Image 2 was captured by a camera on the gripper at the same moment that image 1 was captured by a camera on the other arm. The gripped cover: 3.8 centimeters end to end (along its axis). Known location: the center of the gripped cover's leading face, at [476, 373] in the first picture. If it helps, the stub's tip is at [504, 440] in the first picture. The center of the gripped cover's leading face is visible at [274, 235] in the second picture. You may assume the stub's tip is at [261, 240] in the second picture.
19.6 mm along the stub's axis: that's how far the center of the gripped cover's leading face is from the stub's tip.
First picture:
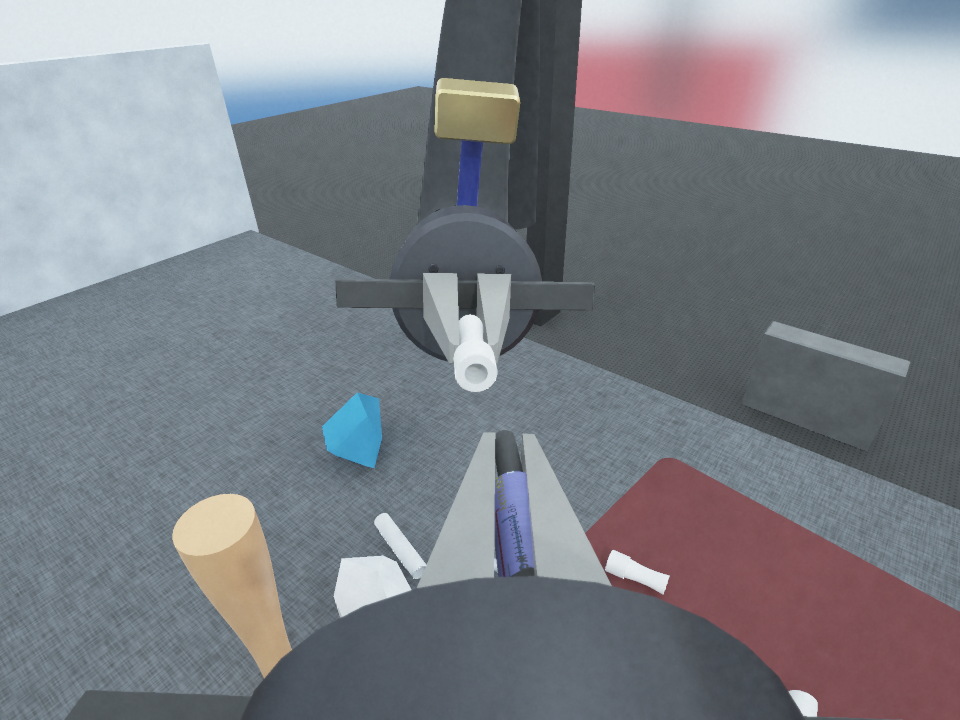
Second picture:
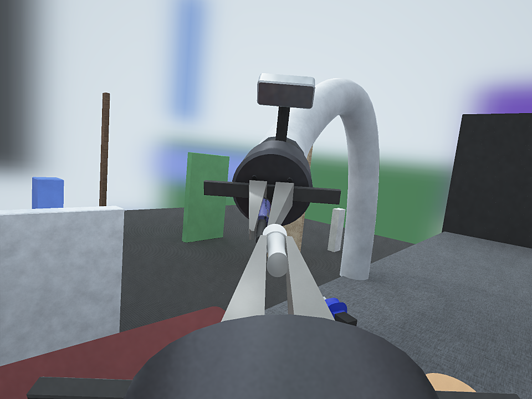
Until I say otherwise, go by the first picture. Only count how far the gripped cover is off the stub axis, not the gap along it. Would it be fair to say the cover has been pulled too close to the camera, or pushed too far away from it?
pulled
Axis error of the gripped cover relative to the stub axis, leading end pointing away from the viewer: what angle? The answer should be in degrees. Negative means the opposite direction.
5
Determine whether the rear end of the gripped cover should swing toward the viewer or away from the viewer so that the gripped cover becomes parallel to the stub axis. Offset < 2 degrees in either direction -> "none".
away
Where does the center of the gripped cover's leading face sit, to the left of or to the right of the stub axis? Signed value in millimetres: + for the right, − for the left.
-5.4
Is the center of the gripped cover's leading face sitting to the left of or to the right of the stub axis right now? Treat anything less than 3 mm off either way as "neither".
left
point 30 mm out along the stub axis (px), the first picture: [496, 399]
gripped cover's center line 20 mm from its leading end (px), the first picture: [472, 349]
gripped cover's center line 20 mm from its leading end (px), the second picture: [276, 249]
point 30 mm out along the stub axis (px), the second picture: [259, 265]
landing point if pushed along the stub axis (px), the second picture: [274, 221]
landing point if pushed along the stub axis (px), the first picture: [479, 398]
